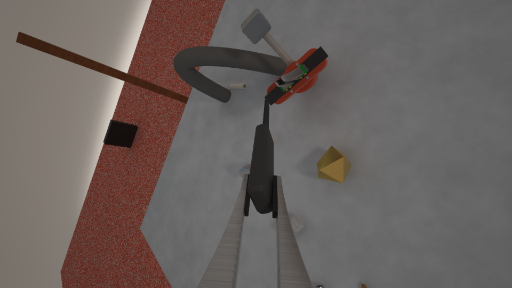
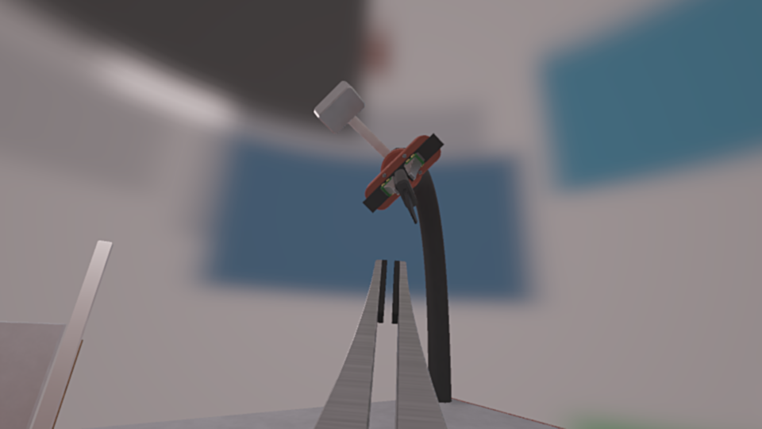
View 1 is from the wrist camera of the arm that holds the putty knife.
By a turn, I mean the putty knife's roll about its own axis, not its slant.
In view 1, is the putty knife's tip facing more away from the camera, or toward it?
away

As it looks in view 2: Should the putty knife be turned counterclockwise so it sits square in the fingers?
yes
